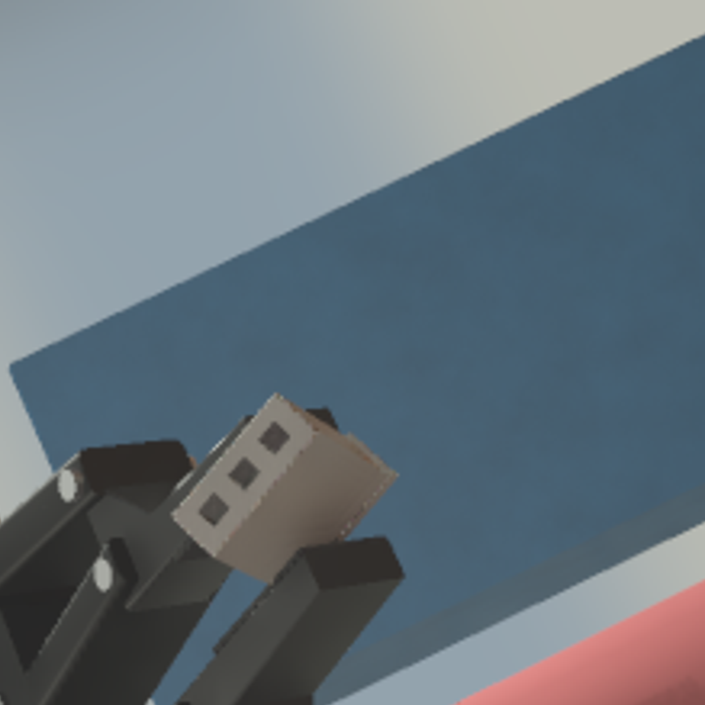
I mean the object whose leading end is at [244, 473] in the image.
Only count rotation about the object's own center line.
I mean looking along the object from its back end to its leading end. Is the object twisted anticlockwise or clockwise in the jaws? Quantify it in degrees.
clockwise, 21.4 deg
